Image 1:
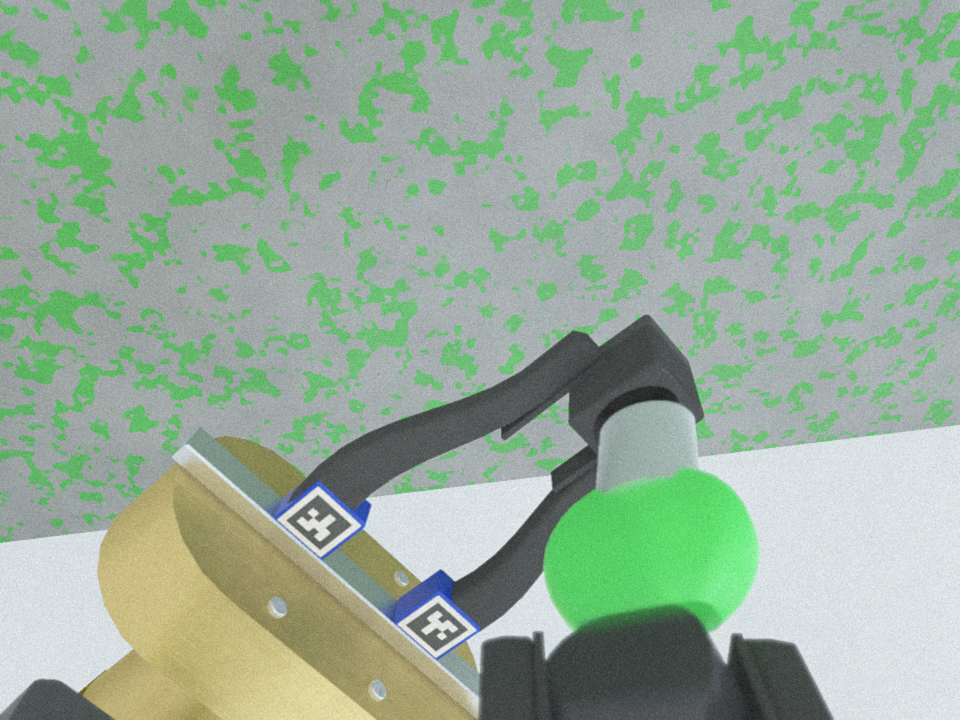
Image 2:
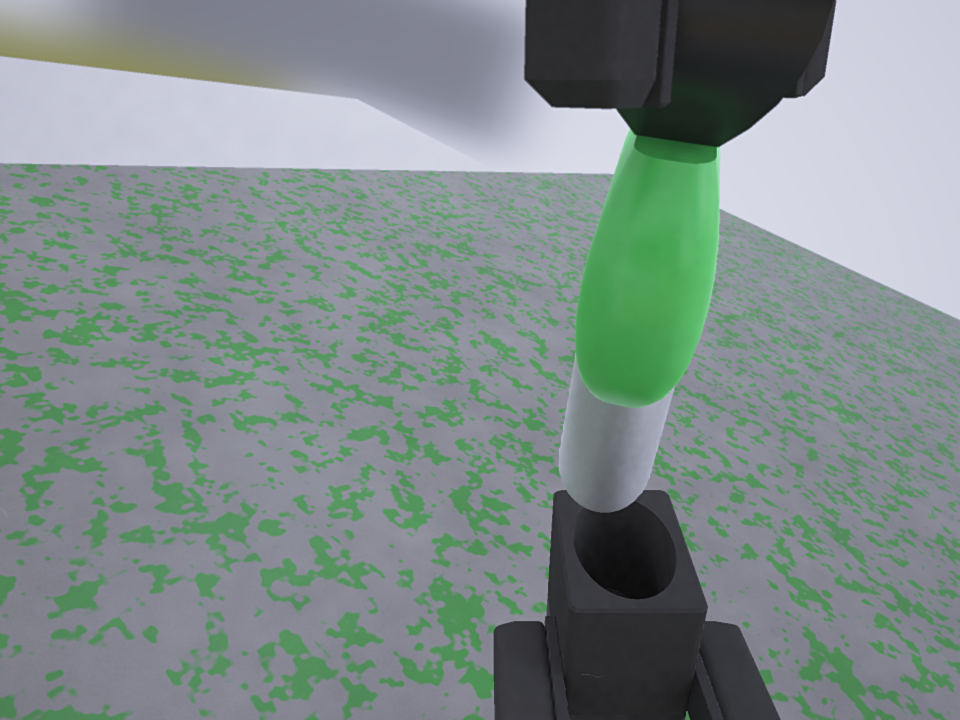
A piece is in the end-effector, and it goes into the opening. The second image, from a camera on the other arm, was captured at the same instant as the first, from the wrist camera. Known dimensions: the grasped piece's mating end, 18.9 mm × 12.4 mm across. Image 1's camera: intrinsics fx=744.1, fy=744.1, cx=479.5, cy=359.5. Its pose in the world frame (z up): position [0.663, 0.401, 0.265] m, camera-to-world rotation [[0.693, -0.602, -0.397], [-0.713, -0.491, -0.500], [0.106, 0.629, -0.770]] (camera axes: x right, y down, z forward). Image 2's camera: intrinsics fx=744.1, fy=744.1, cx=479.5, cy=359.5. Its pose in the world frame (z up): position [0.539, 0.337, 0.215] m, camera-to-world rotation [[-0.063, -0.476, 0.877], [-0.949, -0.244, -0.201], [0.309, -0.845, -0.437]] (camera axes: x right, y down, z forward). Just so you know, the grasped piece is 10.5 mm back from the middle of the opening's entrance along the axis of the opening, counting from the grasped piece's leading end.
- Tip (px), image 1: (646, 426)
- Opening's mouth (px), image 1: (635, 420)
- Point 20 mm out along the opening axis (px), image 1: (642, 474)
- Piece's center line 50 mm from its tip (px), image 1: (647, 647)
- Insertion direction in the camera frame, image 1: [0.12, -0.45, 0.89]
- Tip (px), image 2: (603, 463)
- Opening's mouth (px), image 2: (623, 543)
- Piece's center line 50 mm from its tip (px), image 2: (687, 86)
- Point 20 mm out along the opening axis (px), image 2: (638, 421)
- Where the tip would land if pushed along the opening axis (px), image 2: (598, 523)
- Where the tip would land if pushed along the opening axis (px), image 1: (642, 400)
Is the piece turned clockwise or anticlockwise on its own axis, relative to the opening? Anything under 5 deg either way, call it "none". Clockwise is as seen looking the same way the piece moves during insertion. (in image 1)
Clockwise
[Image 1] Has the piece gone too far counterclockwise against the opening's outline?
No
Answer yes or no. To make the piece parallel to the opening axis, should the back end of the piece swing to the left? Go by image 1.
No
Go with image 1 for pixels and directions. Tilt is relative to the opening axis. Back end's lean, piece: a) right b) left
b
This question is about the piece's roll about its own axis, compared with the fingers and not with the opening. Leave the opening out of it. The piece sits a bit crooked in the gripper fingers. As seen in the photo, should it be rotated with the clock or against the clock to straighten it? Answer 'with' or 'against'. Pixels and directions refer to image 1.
with
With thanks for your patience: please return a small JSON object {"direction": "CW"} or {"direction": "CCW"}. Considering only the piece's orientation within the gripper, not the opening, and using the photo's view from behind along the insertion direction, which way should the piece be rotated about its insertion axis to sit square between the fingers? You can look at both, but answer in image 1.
{"direction": "CW"}
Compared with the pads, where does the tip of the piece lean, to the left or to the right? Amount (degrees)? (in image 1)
Right, 9 deg
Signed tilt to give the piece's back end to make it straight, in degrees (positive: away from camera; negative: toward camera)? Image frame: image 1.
-7°
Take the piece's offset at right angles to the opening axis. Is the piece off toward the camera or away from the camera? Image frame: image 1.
toward the camera
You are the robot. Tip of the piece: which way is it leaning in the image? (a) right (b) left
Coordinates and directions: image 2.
b
